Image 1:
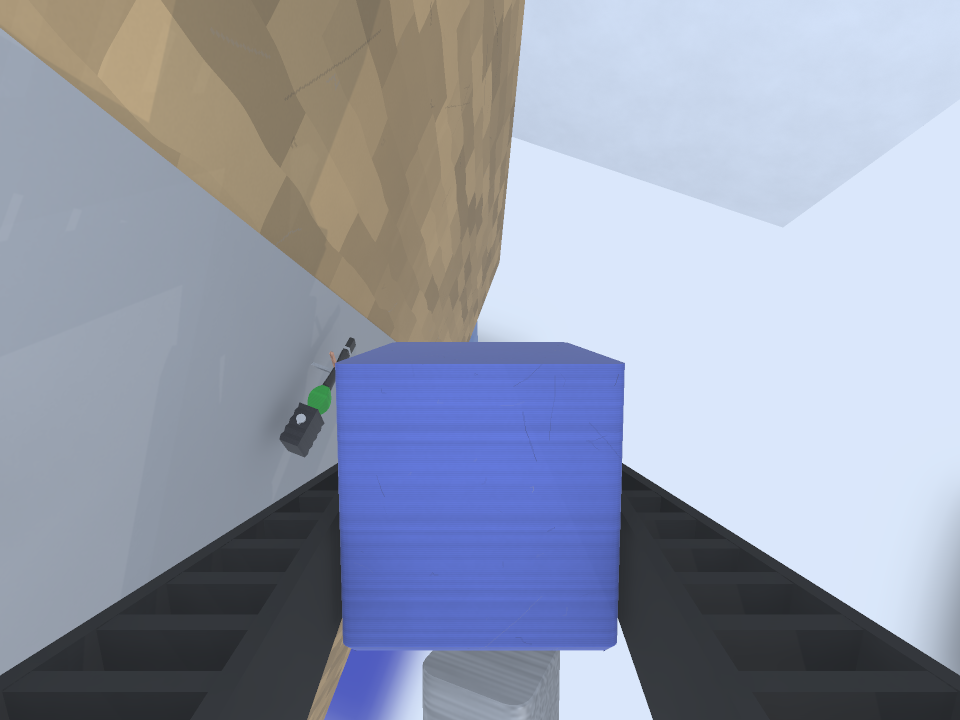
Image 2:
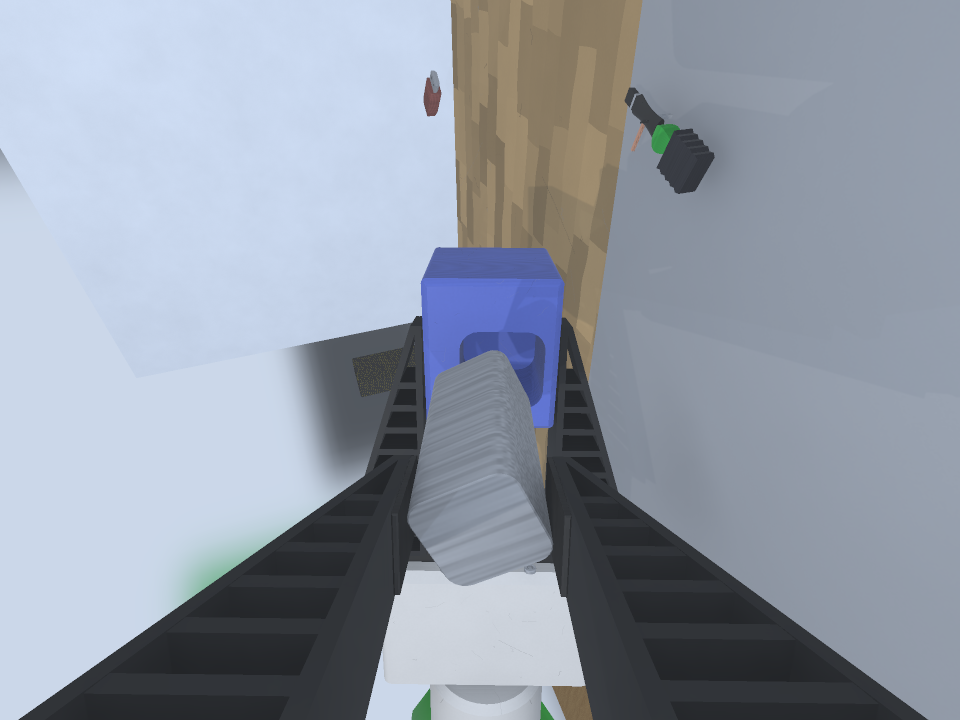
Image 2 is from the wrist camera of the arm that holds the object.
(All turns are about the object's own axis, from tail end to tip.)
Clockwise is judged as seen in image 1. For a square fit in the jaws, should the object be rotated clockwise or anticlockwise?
anticlockwise
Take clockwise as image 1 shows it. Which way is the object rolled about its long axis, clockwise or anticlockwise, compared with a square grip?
clockwise
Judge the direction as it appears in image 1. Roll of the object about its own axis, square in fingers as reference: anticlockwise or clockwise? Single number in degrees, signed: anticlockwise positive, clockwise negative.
-27
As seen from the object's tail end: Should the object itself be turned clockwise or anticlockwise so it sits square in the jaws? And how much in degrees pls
27° clockwise
